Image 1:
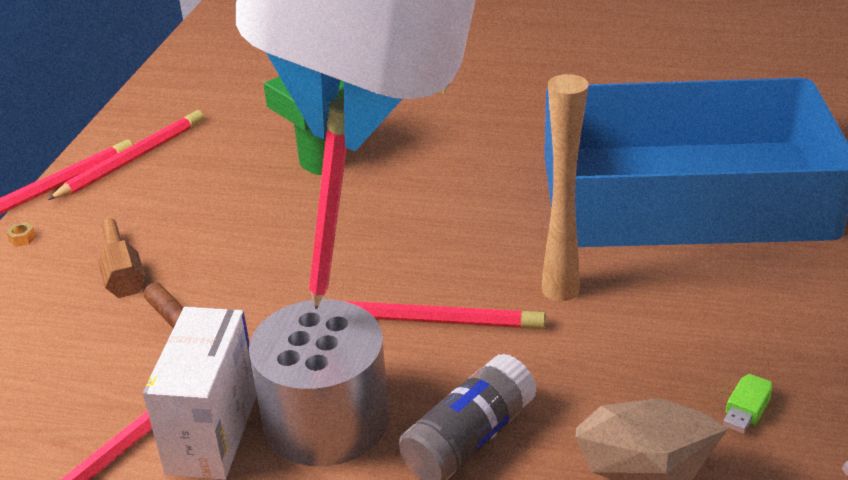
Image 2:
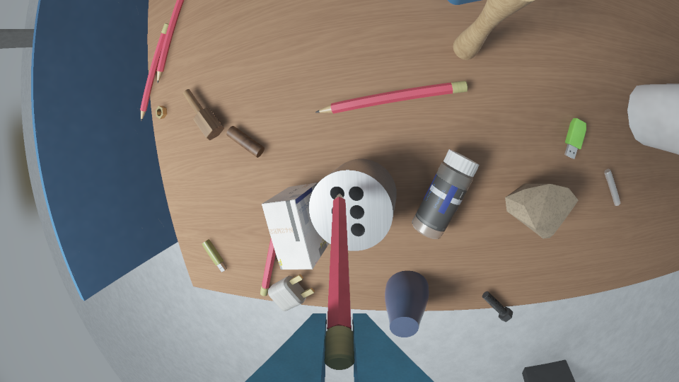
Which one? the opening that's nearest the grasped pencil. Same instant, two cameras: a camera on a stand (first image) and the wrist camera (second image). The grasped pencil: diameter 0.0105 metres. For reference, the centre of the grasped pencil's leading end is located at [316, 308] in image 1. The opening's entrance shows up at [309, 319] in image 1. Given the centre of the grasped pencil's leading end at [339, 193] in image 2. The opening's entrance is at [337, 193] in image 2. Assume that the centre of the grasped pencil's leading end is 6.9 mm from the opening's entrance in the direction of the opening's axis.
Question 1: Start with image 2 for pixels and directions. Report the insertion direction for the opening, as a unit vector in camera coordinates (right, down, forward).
[0.25, -0.27, 0.93]

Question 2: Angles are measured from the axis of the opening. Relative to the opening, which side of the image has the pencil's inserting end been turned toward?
Left

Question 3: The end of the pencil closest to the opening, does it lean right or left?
It leans left.

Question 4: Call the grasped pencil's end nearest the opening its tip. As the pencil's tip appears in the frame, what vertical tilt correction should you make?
Tip tilted down

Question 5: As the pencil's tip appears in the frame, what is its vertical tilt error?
Tip tilted up

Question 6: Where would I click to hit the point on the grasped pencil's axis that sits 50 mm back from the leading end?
[339, 225]

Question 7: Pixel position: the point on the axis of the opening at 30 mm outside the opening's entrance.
[326, 204]

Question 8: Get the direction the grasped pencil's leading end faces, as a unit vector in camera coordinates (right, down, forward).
[0.00, -0.39, 0.92]

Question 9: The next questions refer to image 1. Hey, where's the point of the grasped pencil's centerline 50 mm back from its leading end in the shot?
[323, 248]

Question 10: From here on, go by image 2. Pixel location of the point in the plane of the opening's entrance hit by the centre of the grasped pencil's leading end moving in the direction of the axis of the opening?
[341, 191]

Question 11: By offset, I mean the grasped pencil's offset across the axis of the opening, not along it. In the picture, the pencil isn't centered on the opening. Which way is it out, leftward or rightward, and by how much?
Rightward, 3.7 mm

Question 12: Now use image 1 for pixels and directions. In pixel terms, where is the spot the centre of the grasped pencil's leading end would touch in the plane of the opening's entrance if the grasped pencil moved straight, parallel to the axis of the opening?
[317, 318]

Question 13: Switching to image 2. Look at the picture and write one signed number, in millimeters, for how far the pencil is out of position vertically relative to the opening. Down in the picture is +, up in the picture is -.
-2.2 mm

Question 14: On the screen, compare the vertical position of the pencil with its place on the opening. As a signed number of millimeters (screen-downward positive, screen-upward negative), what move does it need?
+2.2 mm

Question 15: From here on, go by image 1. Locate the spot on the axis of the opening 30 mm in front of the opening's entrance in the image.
[303, 276]
